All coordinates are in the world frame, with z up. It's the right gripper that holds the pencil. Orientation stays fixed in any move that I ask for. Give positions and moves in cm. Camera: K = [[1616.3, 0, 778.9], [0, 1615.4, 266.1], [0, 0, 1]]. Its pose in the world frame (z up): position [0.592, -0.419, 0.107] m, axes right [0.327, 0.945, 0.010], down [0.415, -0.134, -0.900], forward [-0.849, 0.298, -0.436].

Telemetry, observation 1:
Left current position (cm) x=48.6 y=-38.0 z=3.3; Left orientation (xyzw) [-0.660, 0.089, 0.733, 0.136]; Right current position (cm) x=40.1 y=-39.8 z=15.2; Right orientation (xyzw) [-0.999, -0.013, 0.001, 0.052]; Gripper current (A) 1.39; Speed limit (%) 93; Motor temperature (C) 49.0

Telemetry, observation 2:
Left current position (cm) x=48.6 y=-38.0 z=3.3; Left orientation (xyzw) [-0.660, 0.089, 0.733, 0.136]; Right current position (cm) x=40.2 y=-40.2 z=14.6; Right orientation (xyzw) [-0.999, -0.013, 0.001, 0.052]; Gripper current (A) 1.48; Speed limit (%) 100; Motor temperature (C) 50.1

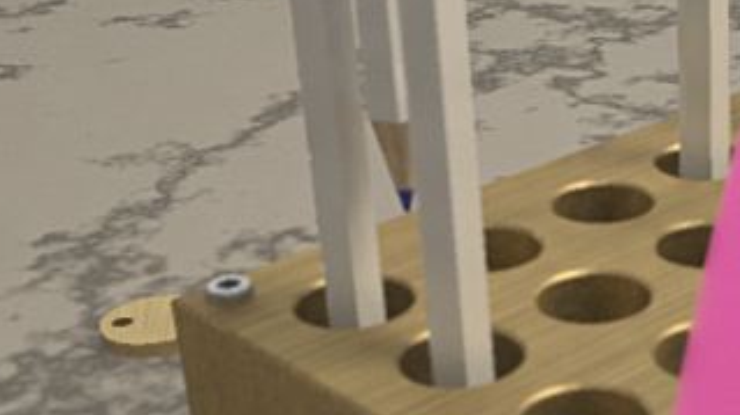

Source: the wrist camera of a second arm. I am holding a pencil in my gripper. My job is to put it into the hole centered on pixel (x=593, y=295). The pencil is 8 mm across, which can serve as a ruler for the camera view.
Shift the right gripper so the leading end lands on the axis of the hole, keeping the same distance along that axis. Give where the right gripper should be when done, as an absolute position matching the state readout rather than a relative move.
x=40.2 y=-37.9 z=14.6

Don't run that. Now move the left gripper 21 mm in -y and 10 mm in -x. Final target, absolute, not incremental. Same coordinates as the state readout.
x=47.6 y=-40.1 z=3.3
